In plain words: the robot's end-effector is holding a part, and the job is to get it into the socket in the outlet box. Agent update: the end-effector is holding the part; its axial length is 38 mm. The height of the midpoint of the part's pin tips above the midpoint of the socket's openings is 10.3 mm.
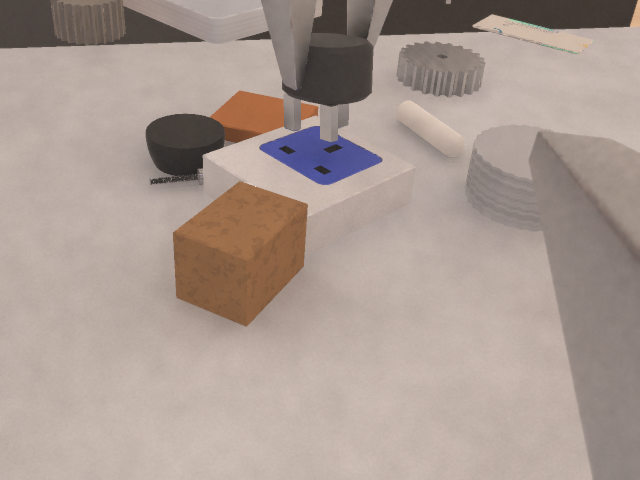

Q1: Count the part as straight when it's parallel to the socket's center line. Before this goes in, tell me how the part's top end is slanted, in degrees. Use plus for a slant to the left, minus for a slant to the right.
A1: +4°
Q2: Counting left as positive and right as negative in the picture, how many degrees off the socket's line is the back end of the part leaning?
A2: 4°
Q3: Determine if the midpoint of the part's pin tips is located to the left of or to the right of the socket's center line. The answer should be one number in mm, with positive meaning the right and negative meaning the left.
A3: 1.7
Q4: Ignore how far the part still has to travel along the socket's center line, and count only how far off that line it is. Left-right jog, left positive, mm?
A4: 1.7 mm
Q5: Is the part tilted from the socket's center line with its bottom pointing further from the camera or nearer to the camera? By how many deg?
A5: 9° nearer
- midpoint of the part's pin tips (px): (326, 130)
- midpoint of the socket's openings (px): (320, 153)
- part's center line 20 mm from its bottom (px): (326, 83)
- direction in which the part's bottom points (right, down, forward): [-0.01, 0.91, 0.42]
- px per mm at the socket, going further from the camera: 1.1
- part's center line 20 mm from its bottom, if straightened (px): (329, 86)
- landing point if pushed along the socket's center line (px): (324, 151)
